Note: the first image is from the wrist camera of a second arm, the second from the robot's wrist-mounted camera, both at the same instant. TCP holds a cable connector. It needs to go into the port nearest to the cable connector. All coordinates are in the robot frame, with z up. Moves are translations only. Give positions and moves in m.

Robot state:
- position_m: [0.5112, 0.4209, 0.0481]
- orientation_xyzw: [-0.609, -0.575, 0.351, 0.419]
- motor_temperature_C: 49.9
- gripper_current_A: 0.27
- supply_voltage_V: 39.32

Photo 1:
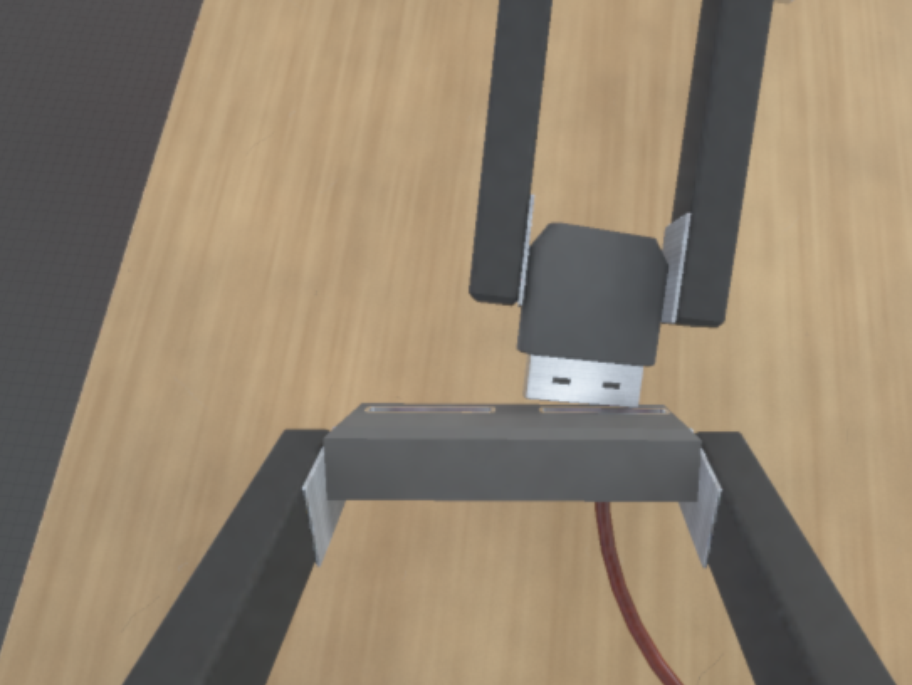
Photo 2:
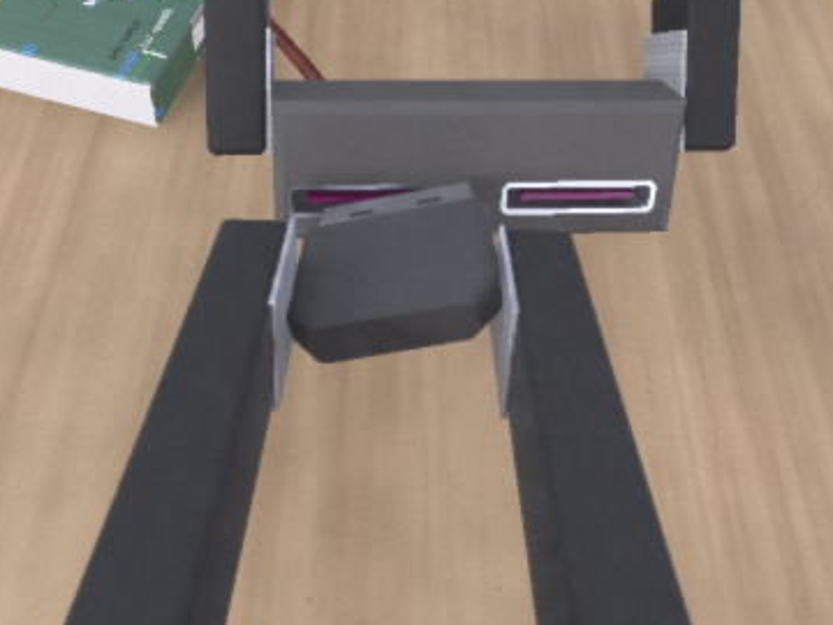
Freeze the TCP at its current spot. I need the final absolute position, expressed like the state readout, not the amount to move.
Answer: [0.5112, 0.4209, 0.0481]
